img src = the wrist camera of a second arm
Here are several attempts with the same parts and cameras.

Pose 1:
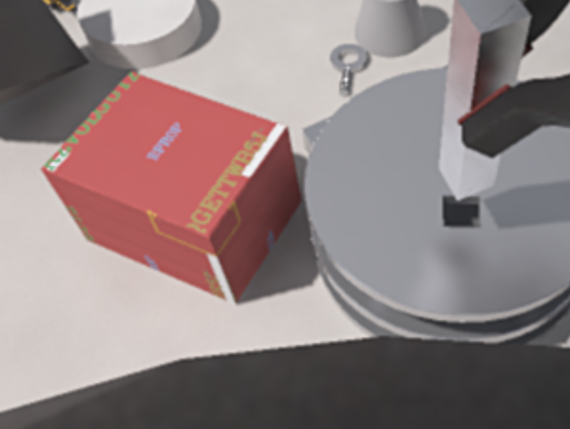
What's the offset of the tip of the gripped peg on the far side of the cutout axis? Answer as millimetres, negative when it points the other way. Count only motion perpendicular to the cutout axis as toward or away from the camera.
-2.7

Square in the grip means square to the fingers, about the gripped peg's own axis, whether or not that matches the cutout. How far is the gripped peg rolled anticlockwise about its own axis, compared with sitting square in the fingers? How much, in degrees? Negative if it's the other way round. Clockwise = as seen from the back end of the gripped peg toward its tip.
26.0

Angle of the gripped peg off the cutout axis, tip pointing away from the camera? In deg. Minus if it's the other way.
5.7

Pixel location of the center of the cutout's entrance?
[461, 211]

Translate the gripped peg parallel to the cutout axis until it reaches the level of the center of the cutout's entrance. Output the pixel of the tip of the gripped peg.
[461, 218]

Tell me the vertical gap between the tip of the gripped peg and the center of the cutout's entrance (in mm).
21.4 mm

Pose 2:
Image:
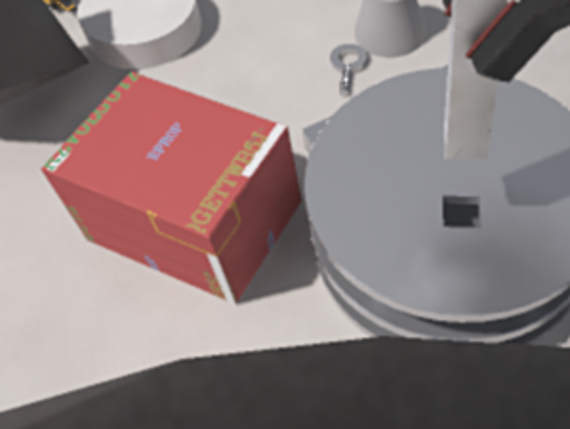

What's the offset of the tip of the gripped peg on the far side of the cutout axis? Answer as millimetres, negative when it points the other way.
1.7

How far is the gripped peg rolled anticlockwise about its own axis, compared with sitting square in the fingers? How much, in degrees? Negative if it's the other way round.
-16.8

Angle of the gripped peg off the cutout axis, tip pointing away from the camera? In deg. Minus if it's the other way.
-7.9

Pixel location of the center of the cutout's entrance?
[461, 211]

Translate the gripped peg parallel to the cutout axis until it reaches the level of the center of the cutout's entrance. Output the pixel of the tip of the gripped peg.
[458, 206]

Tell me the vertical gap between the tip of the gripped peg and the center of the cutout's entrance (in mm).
30.4 mm

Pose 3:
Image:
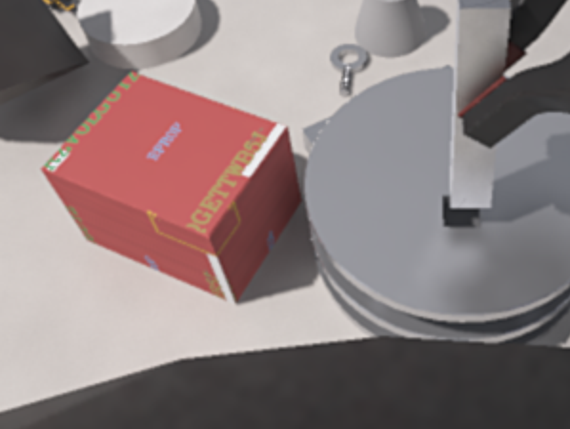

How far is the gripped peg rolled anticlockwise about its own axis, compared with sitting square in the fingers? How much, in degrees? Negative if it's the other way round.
0.1

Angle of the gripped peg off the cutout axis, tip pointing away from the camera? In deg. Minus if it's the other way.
-7.3

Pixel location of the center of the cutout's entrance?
[461, 211]

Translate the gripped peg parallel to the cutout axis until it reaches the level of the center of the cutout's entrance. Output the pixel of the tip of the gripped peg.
[467, 211]

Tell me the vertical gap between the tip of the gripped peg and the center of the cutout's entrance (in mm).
9.8 mm

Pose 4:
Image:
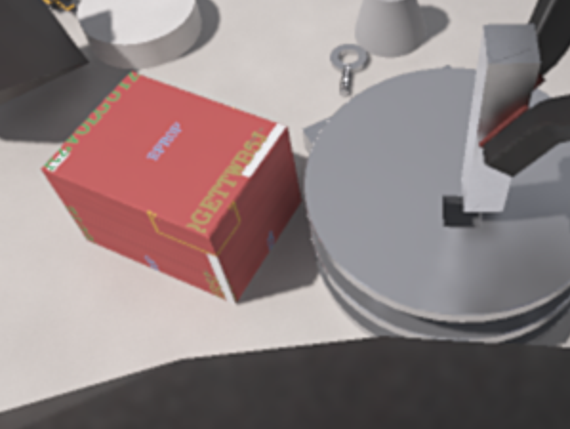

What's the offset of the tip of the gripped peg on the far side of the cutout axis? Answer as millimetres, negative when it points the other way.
1.9

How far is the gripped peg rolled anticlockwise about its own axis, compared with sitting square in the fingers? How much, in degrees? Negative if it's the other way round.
0.0

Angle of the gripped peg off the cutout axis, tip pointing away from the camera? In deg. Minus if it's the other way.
5.5

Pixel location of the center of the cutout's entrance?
[461, 211]

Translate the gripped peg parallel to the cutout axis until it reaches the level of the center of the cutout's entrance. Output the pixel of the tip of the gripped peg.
[479, 209]

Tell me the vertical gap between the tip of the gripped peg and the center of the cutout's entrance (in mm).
7.8 mm

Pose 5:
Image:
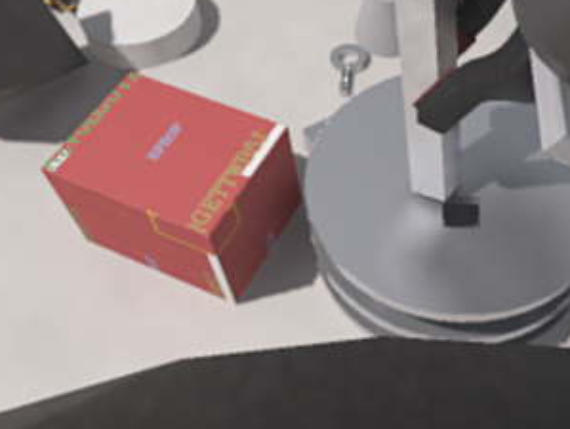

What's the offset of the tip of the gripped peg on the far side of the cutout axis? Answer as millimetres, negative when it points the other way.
7.4

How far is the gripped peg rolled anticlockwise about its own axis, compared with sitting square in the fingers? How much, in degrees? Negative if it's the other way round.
-28.4

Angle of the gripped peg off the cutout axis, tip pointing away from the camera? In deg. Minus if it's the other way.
-14.4

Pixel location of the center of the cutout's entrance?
[461, 211]

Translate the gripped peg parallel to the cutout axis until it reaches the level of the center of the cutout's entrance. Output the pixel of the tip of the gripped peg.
[436, 189]

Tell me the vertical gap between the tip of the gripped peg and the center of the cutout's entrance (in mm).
2.4 mm

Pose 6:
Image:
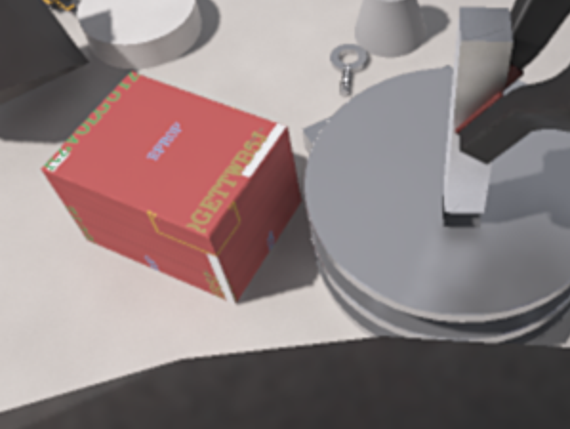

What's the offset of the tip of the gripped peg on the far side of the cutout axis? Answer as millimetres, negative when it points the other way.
0.0

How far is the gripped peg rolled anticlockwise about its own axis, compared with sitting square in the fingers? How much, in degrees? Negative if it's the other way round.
0.0

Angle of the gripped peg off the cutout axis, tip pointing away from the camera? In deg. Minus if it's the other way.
0.0

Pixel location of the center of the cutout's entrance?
[461, 211]

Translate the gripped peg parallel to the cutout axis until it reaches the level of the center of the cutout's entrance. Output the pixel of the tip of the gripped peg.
[461, 211]

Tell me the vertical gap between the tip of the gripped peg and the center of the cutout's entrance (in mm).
8.1 mm

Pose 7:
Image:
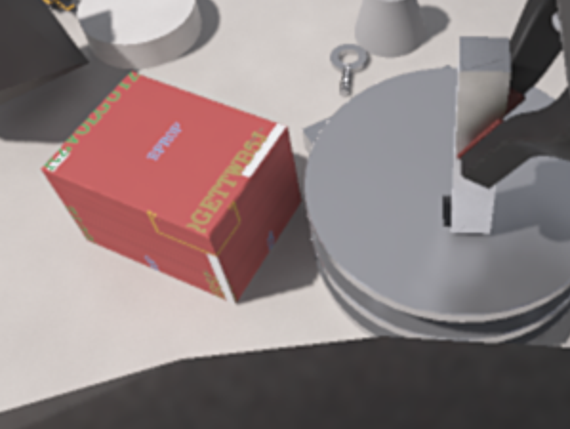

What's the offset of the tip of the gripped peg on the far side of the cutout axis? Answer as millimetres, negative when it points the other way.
-2.9

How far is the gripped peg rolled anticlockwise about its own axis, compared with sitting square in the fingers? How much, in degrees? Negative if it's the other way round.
0.0

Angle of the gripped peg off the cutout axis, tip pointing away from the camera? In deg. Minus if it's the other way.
0.3

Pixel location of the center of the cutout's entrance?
[461, 211]

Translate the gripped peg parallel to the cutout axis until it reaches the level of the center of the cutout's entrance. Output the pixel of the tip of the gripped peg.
[469, 220]

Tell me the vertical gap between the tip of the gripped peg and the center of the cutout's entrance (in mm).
2.1 mm

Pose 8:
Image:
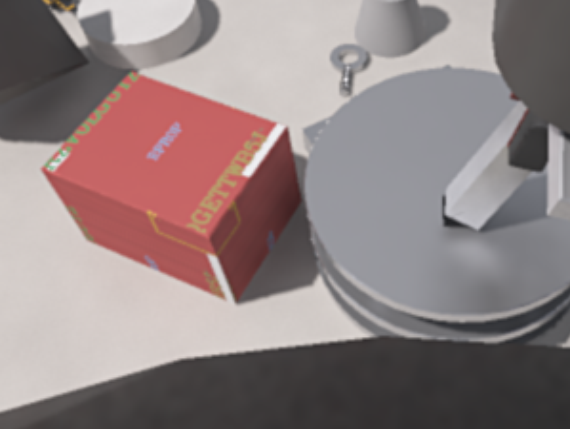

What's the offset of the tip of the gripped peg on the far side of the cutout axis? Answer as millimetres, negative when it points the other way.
-1.7

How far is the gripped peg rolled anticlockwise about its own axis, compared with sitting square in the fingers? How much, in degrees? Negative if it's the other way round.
-4.7

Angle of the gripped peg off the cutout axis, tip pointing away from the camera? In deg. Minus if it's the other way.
-13.4

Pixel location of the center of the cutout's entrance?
[461, 211]

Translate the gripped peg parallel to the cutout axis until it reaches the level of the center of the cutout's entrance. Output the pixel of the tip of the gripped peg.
[461, 216]

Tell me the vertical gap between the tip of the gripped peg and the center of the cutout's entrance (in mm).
4.0 mm
